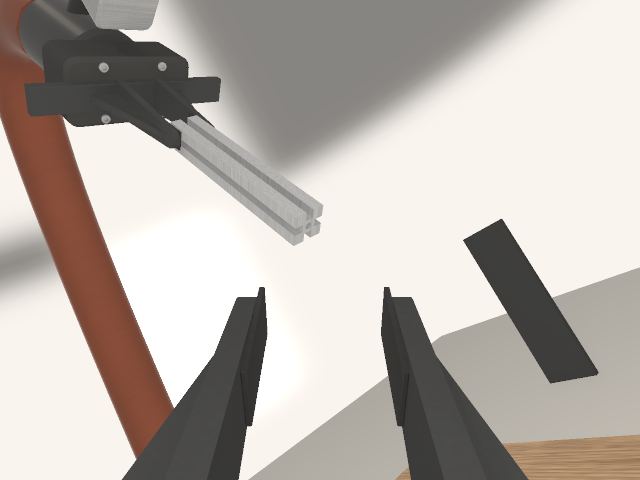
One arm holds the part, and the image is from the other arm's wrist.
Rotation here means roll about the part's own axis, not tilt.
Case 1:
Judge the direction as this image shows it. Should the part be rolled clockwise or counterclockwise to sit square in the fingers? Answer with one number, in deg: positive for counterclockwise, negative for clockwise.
-8.3
